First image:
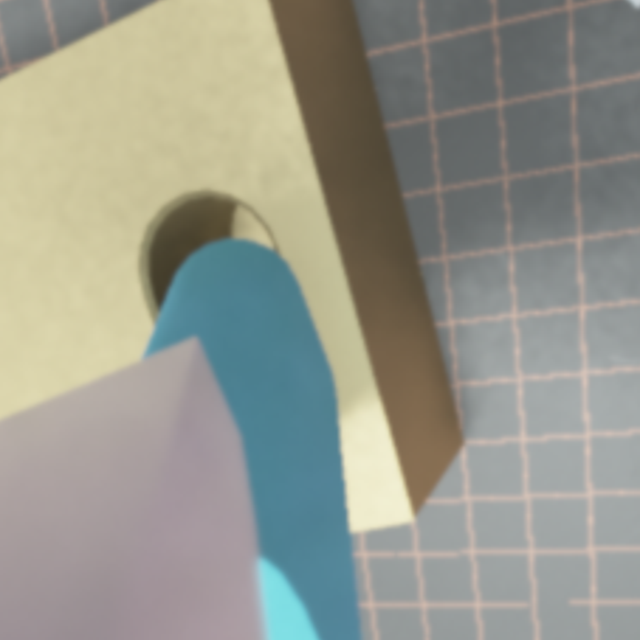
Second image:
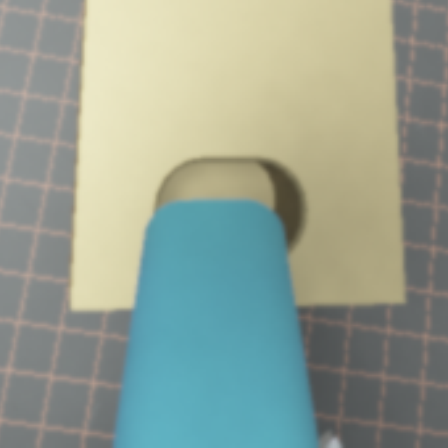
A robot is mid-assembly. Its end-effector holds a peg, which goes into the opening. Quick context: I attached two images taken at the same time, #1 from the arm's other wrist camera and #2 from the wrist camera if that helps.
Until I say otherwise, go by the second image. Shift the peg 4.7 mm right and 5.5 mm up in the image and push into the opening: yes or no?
No. Swing the peg's tail end 8° right and 18° up in the image, pivoting on its leading end. Roll it 3° clockwise, as seen from its tail end. Then make that move, and push it straight in.
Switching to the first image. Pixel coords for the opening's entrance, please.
(224, 320)
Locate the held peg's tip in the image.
(254, 353)
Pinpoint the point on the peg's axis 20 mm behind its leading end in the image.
(248, 400)
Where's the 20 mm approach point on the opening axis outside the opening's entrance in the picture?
(161, 357)
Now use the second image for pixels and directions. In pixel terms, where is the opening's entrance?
(231, 210)
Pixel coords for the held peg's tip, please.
(214, 241)
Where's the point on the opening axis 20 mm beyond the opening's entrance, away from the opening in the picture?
(247, 219)
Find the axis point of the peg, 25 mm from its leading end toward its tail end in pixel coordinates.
(214, 302)
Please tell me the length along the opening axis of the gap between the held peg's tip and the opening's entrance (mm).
5.6
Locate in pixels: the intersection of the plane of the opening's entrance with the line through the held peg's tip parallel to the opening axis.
(210, 238)
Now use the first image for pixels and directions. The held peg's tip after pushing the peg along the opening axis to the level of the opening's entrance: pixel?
(269, 343)
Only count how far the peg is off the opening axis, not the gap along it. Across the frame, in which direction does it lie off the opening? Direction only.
right
